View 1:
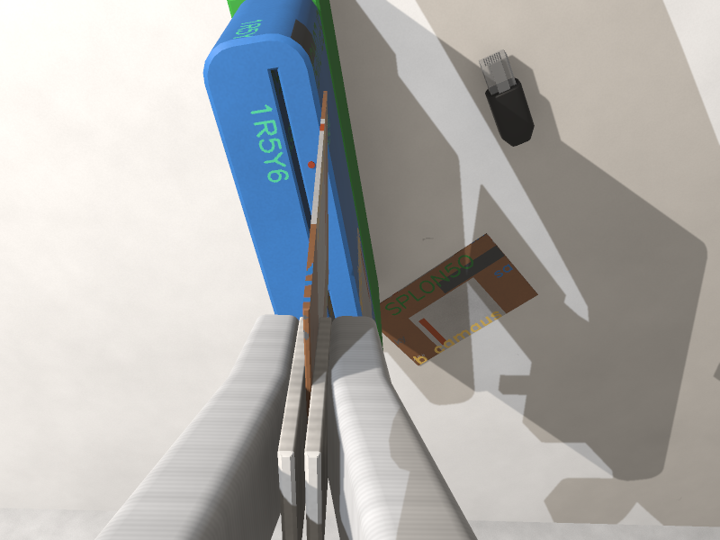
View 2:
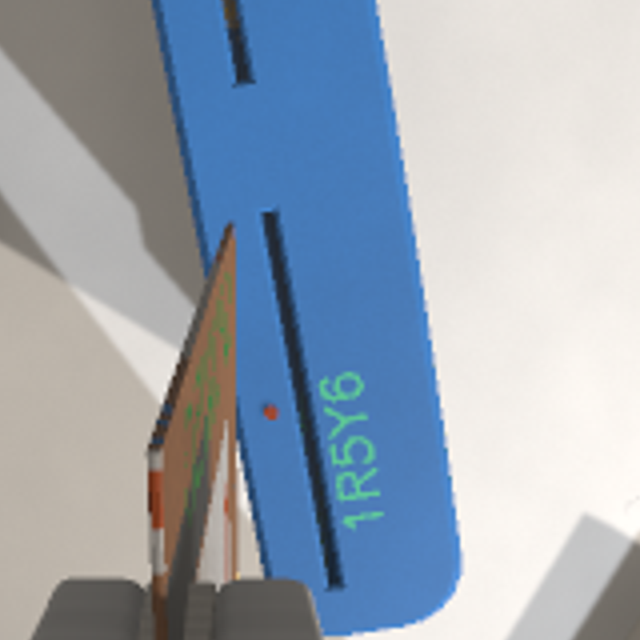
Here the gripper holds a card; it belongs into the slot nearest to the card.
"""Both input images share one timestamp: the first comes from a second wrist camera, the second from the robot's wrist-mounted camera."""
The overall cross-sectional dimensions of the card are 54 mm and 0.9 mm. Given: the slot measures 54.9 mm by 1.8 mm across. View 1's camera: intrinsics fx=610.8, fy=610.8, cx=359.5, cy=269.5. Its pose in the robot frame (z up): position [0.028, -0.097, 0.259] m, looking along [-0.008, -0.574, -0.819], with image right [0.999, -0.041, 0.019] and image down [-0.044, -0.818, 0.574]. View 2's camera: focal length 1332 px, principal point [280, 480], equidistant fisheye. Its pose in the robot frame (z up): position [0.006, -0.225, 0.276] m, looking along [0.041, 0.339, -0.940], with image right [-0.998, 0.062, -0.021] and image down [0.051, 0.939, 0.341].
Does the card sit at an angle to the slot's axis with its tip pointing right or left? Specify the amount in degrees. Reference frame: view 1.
0 deg
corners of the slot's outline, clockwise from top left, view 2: [261, 217], [274, 215], [339, 581], [327, 583]

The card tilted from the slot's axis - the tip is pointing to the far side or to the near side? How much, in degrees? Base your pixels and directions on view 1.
1 deg to the far side
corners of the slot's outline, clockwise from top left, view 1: [270, 73], [277, 72], [317, 244], [312, 245]
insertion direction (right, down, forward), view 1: [-0.02, -0.57, 0.82]
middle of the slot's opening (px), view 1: [296, 166]

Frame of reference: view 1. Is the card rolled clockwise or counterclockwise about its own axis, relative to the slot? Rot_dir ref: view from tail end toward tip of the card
clockwise

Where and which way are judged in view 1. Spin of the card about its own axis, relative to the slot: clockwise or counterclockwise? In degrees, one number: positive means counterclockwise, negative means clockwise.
-10
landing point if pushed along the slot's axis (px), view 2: [238, 400]
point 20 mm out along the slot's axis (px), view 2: [301, 453]
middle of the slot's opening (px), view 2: [302, 407]
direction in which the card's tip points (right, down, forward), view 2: [0.02, -0.35, 0.94]
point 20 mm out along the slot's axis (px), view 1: [291, 200]
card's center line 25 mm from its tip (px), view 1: [323, 239]
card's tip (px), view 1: [326, 190]
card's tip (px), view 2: [233, 428]
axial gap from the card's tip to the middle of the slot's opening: 13 mm
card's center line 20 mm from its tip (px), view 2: [223, 483]
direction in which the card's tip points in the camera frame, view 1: [-0.02, -0.57, 0.82]
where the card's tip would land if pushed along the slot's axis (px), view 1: [327, 169]
